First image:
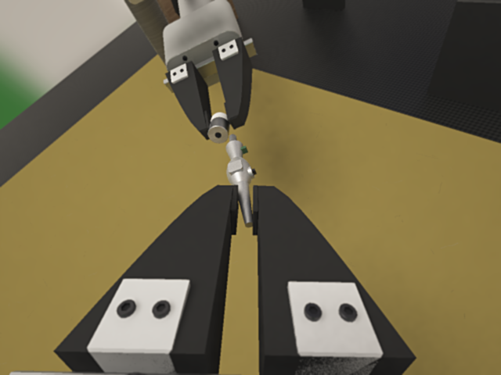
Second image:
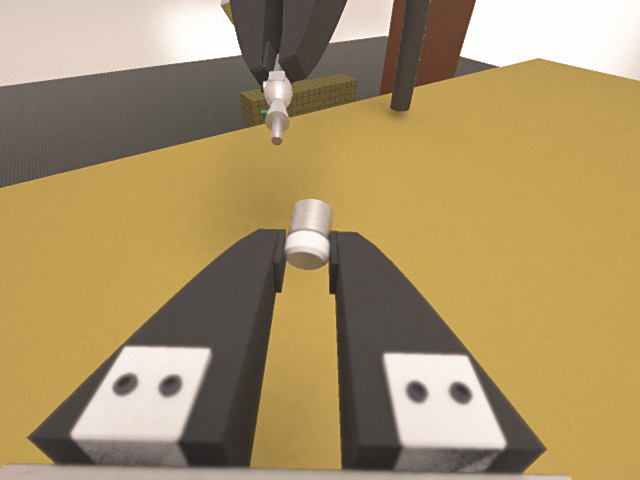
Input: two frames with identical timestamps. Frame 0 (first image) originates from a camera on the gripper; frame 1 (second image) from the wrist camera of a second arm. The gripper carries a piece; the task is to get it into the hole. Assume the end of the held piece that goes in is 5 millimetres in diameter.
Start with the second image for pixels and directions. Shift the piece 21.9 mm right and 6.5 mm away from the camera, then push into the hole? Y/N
No. Swing the piece's back end 9° right and 3° toward the camera, pivoting on its tip. Then make that move, and slide it straight in.
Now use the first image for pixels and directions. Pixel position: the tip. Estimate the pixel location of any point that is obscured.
[232, 137]
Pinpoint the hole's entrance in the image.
[218, 135]
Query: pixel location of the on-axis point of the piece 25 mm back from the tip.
[236, 158]
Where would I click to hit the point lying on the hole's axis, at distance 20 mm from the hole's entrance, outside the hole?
[215, 149]
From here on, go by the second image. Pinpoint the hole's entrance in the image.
[313, 211]
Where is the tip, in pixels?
[276, 140]
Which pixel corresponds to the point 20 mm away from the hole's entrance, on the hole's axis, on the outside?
[318, 177]
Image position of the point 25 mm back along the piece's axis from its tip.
[277, 108]
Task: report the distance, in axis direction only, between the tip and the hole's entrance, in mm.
29.3
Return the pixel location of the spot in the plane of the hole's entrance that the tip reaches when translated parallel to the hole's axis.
[262, 189]
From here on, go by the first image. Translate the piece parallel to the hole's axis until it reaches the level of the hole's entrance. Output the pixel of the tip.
[235, 116]
